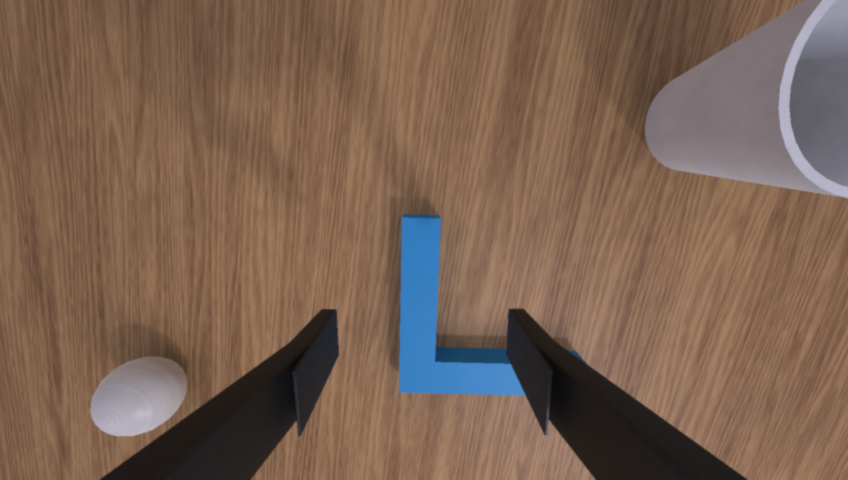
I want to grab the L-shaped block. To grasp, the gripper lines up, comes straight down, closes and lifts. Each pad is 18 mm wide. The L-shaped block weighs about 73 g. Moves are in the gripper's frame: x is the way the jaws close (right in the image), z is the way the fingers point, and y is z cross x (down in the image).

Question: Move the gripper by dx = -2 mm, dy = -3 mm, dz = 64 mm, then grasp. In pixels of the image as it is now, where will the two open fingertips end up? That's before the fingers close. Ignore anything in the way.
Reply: (364, 273) and (474, 273)

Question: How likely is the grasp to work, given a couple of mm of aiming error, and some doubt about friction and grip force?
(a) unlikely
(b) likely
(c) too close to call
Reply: a
